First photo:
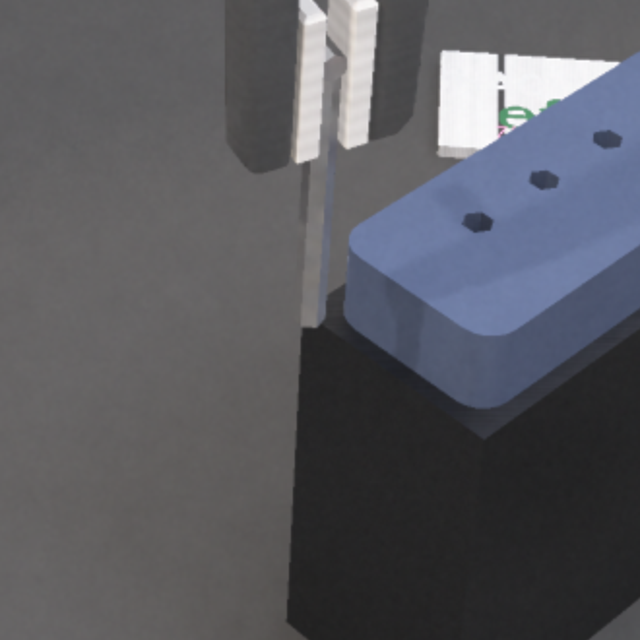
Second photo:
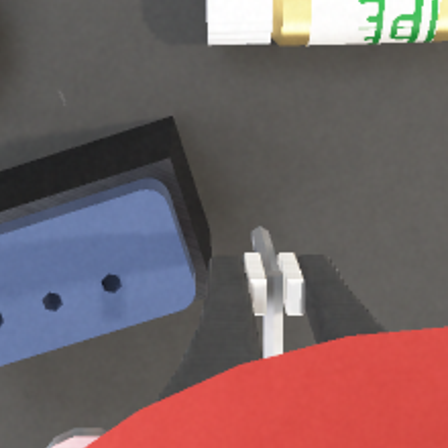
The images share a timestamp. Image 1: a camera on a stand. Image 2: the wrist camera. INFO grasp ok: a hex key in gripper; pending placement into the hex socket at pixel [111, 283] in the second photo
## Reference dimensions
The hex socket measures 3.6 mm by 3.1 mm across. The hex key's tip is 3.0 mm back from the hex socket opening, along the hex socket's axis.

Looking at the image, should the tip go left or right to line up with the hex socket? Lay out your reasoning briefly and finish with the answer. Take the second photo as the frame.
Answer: Tip at [259, 235], hex socket at [111, 283]
Gap along the axis ≈ 3.0 mm
Pushed straight in, it lands at [258, 230]
Its miss has a component of 147.1 px right
Scale that way ≈ 6.01 px/mm
Offset = 147.1 / 6.01 = 24.5 mm
Answer: Left
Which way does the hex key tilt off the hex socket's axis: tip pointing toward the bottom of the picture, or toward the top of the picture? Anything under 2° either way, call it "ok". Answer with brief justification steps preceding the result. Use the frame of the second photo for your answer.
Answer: Tip at [259, 235]
30 mm back along its center line: [272, 281]
If it were straight, that would be at [271, 285]
The difference has a component of 4.1 px toward the top of the picture
At about 6.84 px/mm, that's 4.1 / 6.84 = 0.6 mm
Its back end leans asin(0.6 / 30) = 1° that way, so its tip points toward the bottom of the picture
Answer: ok
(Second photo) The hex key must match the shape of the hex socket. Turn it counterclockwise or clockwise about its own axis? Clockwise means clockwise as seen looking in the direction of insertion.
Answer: Counterclockwise
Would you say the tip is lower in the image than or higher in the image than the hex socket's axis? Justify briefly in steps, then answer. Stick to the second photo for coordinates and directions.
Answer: Tip at [259, 235], hex socket at [111, 283]
Gap along the axis ≈ 3.0 mm
Pushed straight in, it lands at [258, 230]
Its miss has a component of 53.0 px toward the top of the picture
Scale that way ≈ 5.81 px/mm
Offset = 53.0 / 5.81 = 9.1 mm
Answer: Higher
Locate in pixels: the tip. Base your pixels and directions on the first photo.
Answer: [309, 318]
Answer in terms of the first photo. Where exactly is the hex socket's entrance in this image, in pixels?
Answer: [477, 222]
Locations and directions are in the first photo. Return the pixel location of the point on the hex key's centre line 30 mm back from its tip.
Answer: [324, 75]
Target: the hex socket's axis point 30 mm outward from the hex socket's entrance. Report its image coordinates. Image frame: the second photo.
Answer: [100, 339]
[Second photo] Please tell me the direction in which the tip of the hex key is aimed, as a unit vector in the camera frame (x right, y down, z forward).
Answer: [0.01, -0.25, 0.97]
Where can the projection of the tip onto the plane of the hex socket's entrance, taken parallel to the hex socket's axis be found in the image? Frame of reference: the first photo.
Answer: [307, 341]
